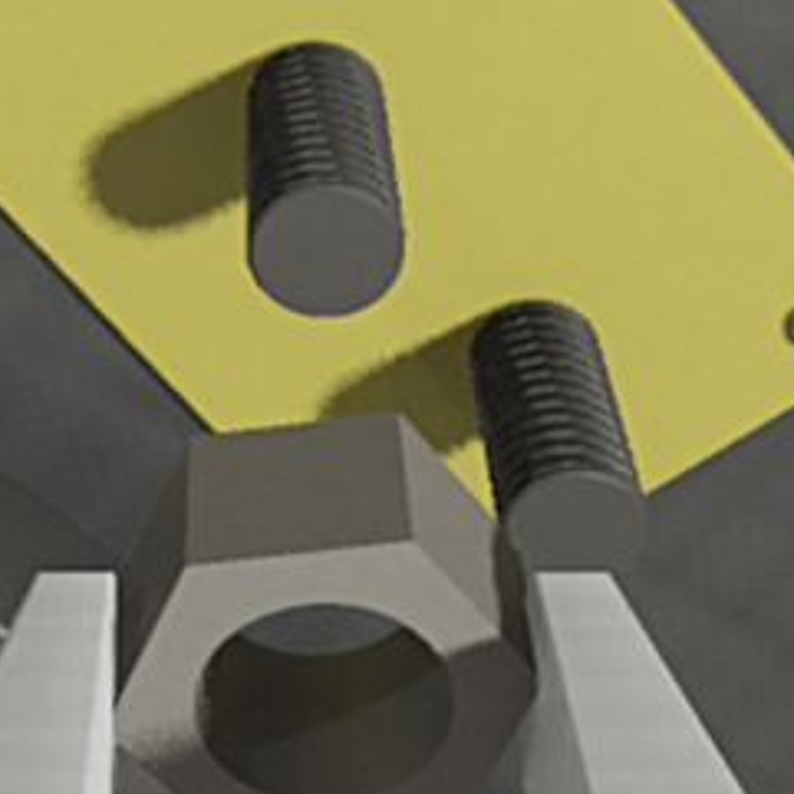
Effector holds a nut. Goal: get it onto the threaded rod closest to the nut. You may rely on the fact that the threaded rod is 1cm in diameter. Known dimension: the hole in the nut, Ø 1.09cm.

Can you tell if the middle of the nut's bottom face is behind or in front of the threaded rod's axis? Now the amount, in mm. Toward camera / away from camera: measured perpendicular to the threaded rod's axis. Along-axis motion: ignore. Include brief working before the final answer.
Leading end at [316, 562], threaded rod at [326, 254]
Gap along the axis ≈ 30.3 mm
Pushed straight on, it lands at [297, 206]
Its miss has a component of 50.3 px toward the viewer
Scale that way ≈ 14.2 px/mm
Offset = 50.3 / 14.2 = 3.5 mm
So: 3.5 mm in front
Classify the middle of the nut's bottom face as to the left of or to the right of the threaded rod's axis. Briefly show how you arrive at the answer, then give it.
Leading end at [316, 562], threaded rod at [326, 254]
Gap along the axis ≈ 30.3 mm
Pushed straight on, it lands at [297, 206]
Its miss has a component of 26.2 px to the left
Scale that way ≈ 16.53 px/mm
Offset = 26.2 / 16.53 = 1.6 mm
So: left
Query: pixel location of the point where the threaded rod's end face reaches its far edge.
[330, 320]
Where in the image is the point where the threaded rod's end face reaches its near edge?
[322, 186]
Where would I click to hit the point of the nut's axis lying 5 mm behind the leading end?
[320, 643]
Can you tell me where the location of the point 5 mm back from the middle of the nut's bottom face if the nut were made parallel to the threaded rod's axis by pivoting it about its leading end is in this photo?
[320, 643]
